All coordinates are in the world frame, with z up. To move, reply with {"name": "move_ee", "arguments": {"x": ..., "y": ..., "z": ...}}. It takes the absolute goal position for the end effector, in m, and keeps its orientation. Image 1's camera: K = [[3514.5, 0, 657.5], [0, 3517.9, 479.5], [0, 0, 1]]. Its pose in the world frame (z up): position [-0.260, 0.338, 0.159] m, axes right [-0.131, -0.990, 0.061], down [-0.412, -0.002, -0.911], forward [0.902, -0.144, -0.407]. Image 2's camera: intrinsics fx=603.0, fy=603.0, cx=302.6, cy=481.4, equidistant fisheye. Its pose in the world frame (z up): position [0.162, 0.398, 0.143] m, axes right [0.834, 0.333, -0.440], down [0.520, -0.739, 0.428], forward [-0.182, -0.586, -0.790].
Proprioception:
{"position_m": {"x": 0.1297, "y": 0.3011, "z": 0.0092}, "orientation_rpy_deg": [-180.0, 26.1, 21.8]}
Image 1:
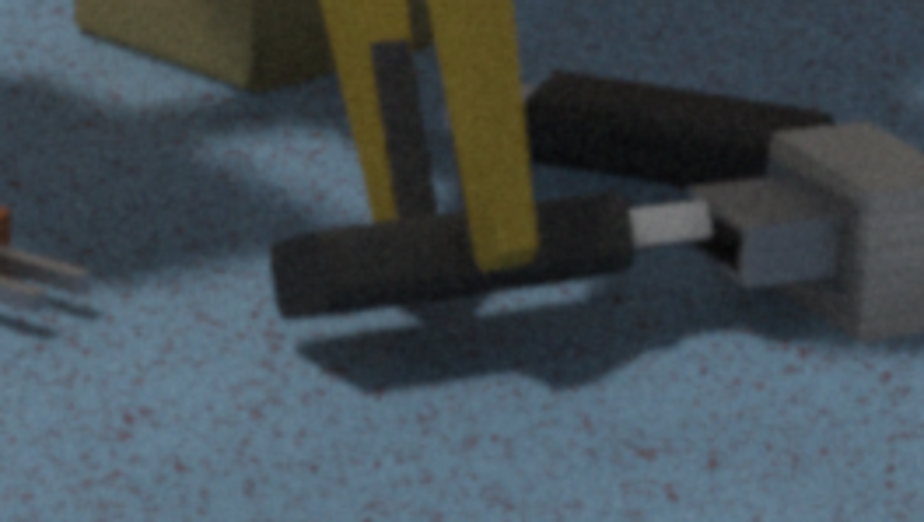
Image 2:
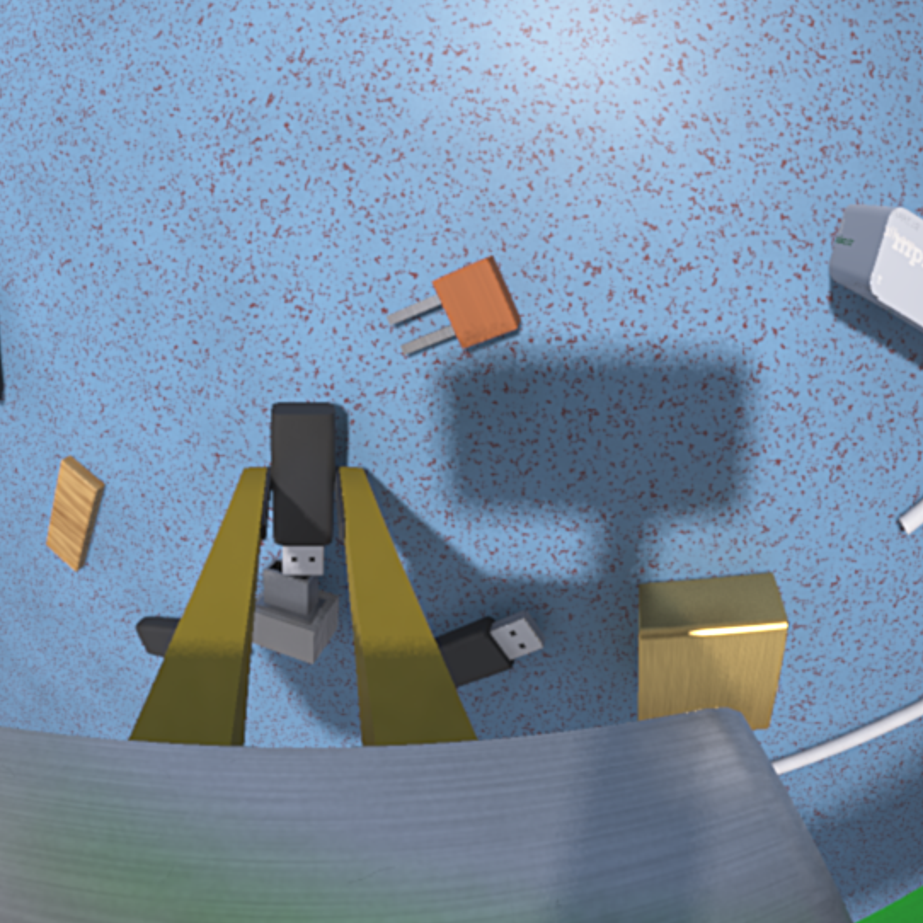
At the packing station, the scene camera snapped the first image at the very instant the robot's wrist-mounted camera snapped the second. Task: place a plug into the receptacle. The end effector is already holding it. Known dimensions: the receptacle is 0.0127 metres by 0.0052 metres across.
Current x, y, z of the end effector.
{"x": 0.1297, "y": 0.3011, "z": 0.0092}
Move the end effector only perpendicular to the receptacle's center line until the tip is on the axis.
{"name": "move_ee", "arguments": {"x": 0.1256, "y": 0.2995, "z": 0.0088}}
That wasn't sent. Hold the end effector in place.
{"name": "move_ee", "arguments": {"x": 0.1297, "y": 0.3011, "z": 0.0092}}
